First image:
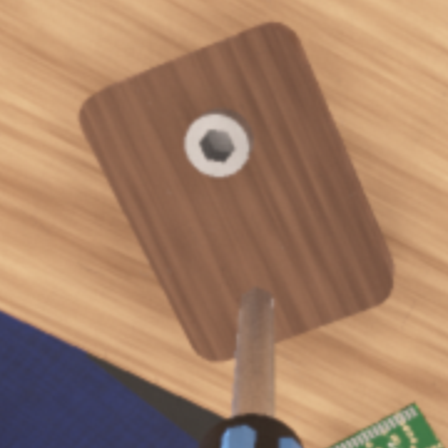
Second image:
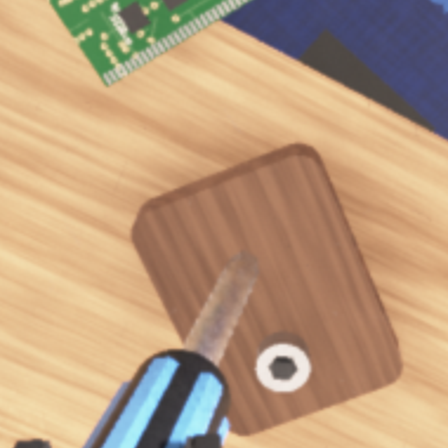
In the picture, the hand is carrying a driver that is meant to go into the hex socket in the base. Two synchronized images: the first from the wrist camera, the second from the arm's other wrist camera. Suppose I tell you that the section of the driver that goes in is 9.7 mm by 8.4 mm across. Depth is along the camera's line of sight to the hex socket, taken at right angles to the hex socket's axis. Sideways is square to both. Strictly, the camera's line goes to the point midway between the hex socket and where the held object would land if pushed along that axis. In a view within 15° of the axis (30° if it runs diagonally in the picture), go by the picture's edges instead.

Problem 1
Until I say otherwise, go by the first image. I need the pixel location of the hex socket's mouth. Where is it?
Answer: (216, 145)

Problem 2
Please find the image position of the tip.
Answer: (257, 301)

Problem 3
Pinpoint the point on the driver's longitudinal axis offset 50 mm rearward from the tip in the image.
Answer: (253, 386)

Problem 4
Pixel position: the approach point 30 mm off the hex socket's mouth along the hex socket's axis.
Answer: (195, 172)

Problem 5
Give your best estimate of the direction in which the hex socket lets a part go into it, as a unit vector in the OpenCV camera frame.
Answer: [-0.02, -0.34, 0.94]

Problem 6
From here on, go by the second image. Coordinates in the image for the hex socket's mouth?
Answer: (283, 368)

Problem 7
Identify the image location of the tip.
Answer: (245, 264)

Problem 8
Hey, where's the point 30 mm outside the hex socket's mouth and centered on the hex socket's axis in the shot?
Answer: (282, 418)

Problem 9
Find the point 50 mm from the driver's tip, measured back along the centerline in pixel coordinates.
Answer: (211, 333)

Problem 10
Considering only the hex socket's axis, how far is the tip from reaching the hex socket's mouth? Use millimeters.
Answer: 11.2 mm

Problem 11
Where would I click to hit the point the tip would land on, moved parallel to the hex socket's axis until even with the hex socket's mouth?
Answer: (246, 250)

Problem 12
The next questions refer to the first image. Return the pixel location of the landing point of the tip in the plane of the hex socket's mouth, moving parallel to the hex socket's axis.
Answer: (263, 287)

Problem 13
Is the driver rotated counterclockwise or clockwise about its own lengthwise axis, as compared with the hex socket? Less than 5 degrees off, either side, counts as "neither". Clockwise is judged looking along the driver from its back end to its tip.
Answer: Clockwise

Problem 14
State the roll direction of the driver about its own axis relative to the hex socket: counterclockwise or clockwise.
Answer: Clockwise

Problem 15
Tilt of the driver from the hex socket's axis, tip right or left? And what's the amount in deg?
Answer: Left, 8 degrees

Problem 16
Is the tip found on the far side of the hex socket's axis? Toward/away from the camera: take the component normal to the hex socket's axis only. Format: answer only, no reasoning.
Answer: Yes

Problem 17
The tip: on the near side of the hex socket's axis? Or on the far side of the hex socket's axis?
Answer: Far side
